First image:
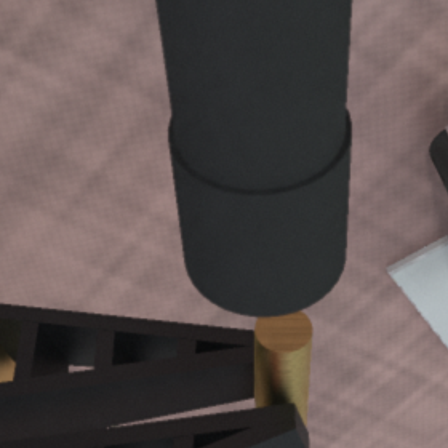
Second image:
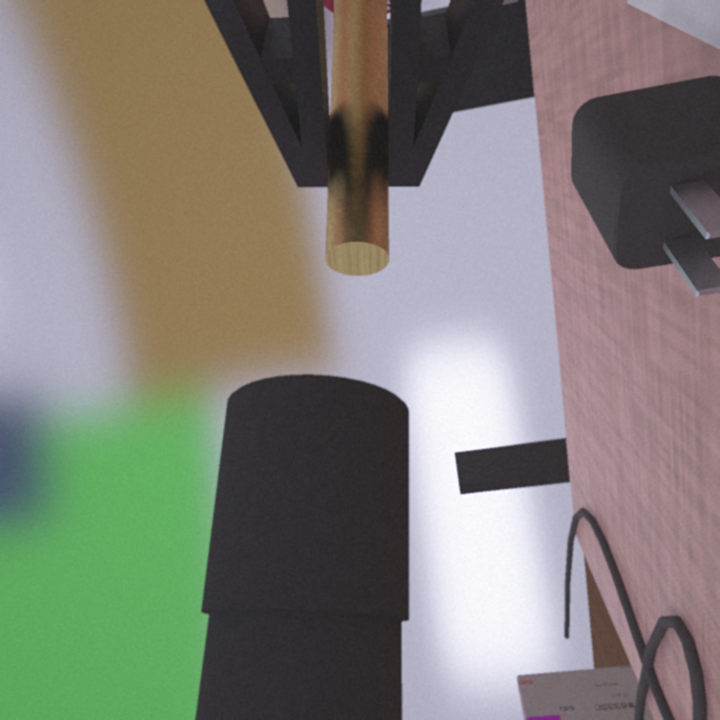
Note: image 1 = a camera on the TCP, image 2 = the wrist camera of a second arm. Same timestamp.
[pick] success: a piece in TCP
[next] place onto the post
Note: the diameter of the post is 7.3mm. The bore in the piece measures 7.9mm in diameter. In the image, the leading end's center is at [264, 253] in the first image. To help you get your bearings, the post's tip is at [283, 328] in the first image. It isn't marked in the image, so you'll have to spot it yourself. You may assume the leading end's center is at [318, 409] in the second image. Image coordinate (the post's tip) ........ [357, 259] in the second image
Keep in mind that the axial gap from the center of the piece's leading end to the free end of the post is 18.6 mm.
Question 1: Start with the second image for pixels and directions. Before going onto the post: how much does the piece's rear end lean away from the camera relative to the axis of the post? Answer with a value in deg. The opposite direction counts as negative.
-2
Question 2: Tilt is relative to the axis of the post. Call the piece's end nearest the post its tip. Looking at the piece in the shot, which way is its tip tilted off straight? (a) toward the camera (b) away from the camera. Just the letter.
b
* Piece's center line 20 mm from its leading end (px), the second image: [305, 627]
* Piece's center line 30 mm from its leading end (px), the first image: [255, 38]
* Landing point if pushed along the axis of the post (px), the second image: [324, 247]
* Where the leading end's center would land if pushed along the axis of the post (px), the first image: [264, 352]
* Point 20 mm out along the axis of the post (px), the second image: [355, 429]
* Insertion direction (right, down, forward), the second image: [0.01, -0.92, 0.39]
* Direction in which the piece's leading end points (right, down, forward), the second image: [0.03, -0.91, 0.42]
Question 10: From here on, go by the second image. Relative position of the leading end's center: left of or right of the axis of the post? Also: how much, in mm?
Left, 4 mm
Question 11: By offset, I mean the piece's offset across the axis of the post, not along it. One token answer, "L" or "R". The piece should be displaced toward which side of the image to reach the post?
R
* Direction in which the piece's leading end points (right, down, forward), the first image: [0.06, 0.68, 0.73]
